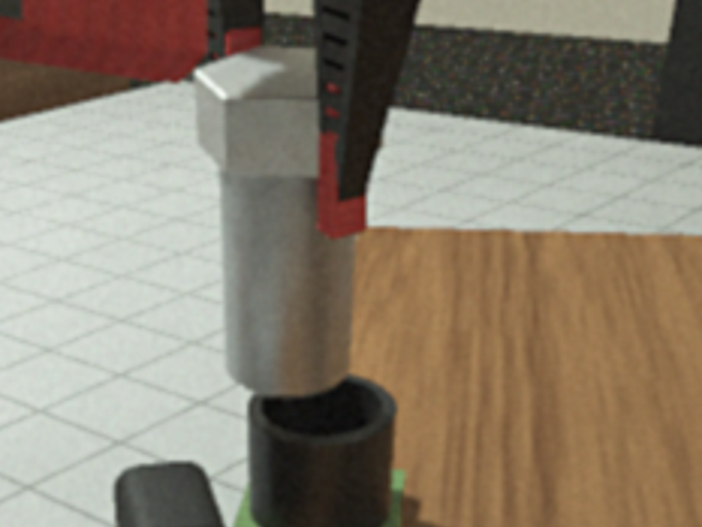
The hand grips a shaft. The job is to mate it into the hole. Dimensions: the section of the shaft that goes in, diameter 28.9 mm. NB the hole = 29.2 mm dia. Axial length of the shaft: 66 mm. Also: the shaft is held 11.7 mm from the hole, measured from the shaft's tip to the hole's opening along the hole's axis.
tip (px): [287, 371]
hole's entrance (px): [321, 405]
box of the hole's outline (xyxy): [260, 376, 383, 436]
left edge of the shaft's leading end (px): [233, 371]
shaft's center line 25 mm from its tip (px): [288, 269]
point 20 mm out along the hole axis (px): [322, 328]
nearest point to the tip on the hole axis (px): [322, 361]
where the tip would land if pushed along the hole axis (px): [287, 415]
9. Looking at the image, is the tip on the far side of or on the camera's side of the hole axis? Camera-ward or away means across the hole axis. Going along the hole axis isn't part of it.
camera's side
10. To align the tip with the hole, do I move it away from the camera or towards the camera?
away
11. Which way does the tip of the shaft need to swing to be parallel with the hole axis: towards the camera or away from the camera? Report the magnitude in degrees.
1° towards
